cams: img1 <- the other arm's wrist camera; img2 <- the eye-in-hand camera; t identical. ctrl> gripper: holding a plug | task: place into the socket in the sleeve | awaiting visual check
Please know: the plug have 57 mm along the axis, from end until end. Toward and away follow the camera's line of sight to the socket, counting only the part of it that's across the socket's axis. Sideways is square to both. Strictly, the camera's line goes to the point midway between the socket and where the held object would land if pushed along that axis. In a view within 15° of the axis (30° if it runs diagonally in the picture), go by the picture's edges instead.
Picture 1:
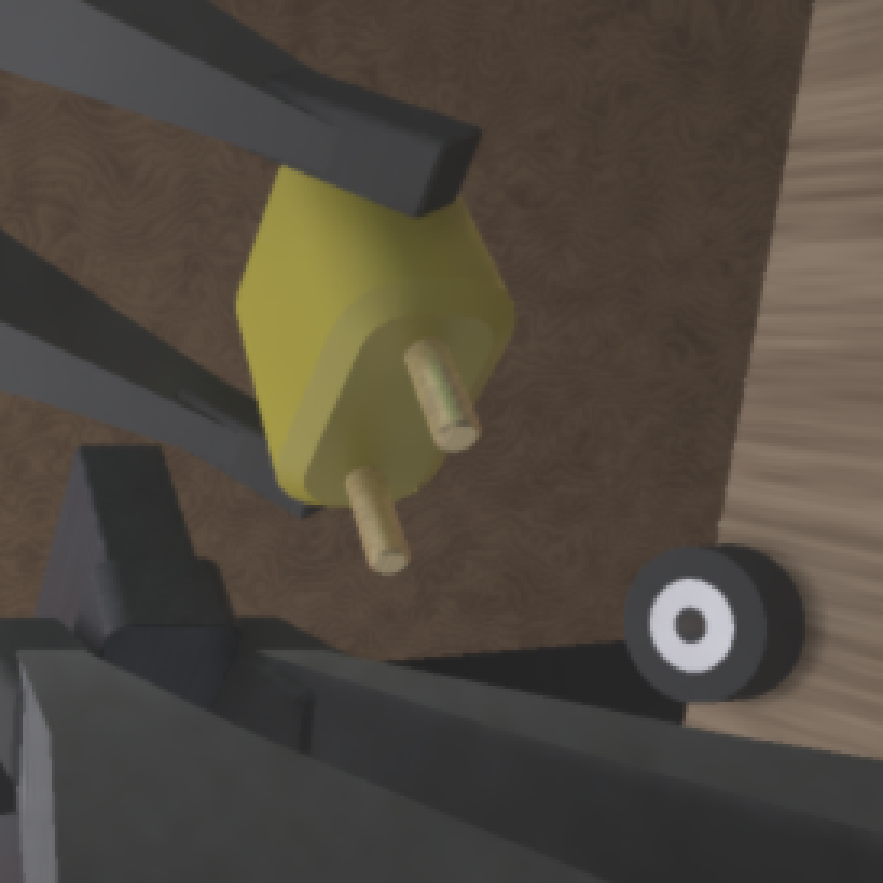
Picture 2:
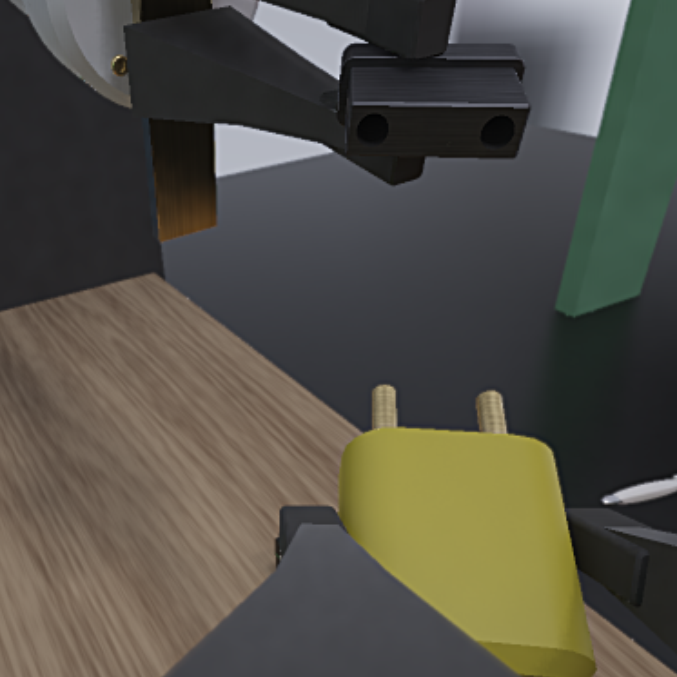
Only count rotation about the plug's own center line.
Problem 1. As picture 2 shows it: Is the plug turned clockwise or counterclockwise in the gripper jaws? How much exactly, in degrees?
Counterclockwise, 1°

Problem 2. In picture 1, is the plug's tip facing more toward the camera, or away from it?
Toward
